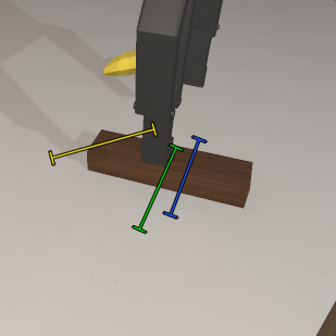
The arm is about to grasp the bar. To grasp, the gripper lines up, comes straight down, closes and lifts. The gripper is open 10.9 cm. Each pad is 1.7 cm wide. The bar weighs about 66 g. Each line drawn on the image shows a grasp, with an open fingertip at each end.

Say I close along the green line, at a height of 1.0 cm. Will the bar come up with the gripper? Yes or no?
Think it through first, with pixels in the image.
Open fingertips: (139, 229) and (176, 147)
Way in: clear.
The fingers overlap it by 1.2 cm from their tips.
Width at the pads: 3.6 cm
Once gripped, the pads press on it head-on.
Weight: about 66 g
Center of mass: (167, 166), 0.1 cm horizontally from the middle of where it's gripped
The pads can hold that.
Answer: Yes
